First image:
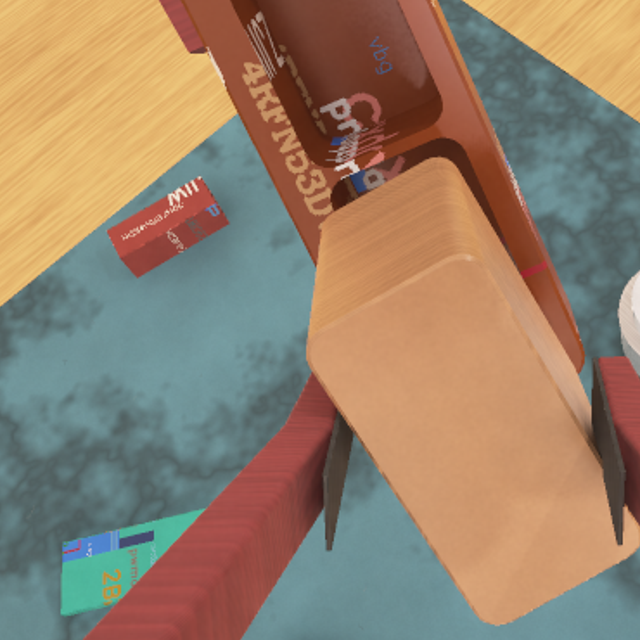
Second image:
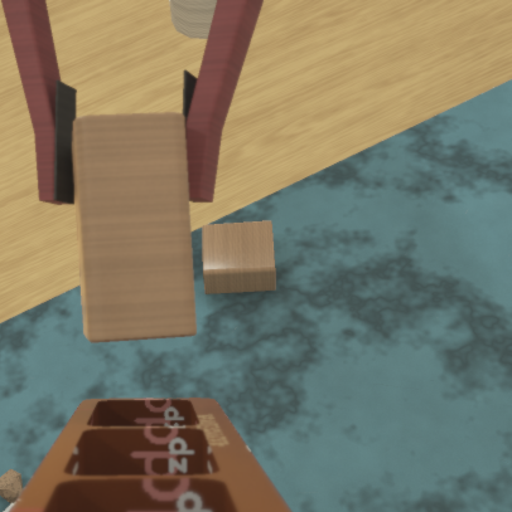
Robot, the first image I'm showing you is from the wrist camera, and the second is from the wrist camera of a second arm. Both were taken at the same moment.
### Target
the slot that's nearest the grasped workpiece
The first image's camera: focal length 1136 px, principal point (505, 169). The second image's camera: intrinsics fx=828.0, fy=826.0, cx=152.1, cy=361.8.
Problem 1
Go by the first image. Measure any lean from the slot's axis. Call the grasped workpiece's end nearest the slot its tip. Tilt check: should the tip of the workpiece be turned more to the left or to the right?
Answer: right

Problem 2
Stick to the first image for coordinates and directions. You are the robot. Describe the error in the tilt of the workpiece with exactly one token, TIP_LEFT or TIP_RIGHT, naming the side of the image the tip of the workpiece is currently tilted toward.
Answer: TIP_LEFT

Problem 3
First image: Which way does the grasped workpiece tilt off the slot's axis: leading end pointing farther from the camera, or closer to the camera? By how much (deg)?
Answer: 1° farther
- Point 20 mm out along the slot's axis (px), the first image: (446, 317)
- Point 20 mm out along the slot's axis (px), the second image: (143, 340)
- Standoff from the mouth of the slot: 21 mm
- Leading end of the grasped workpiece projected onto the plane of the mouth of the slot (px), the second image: (135, 412)
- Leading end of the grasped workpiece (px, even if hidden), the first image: (453, 305)

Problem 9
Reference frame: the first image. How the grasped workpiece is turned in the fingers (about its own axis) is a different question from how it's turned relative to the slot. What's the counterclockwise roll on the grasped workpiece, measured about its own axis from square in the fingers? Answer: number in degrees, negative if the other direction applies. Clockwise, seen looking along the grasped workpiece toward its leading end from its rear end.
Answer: 29

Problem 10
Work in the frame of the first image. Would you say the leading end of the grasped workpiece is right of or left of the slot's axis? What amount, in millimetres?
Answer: 1 mm right
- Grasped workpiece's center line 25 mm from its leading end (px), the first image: (464, 362)
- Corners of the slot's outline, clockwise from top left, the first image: (322, 186), (456, 129), (560, 363), (434, 415)

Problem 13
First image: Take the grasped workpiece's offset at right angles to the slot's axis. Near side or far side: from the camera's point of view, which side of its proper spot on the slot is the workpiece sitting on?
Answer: Near side

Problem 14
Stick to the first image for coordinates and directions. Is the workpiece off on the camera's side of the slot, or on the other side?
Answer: the camera's side
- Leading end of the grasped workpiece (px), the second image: (135, 335)

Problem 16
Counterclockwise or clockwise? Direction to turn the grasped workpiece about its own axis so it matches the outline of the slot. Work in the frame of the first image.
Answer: Clockwise

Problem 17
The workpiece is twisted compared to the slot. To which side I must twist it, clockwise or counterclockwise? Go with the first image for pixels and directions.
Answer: Clockwise
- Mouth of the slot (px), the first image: (445, 278)
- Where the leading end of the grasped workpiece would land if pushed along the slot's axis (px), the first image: (450, 264)
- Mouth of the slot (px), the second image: (143, 411)

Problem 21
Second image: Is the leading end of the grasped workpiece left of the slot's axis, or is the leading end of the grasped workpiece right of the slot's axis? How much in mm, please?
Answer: 2 mm left
